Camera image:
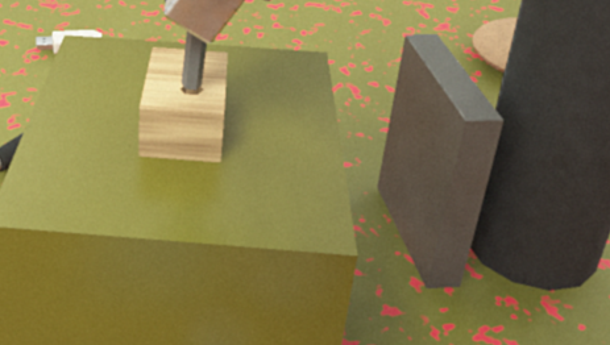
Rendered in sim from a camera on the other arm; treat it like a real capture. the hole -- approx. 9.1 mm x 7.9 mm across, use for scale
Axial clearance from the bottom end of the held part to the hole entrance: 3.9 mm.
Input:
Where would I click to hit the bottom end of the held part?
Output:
[191, 85]
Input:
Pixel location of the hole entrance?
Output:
[191, 89]
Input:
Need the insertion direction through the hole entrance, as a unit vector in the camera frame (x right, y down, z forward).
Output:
[-0.03, 0.87, 0.50]
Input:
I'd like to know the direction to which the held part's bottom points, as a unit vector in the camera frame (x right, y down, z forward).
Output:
[-0.09, 0.85, 0.52]
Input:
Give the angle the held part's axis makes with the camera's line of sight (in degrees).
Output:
58°
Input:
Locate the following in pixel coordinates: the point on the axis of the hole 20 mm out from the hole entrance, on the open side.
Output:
[194, 42]
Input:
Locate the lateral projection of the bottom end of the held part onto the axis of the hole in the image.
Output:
[192, 80]
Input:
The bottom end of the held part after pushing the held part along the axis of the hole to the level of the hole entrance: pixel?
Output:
[190, 93]
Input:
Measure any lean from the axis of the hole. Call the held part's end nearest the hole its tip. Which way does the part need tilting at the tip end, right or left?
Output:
Right
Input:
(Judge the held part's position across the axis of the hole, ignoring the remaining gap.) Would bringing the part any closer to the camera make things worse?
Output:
Yes
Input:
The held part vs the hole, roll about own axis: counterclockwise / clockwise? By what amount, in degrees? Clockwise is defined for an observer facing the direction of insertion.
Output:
Hard to tell from this view: somewhere between 21° clockwise and 9° counterclockwise. I'd look again from closer, or from another side.
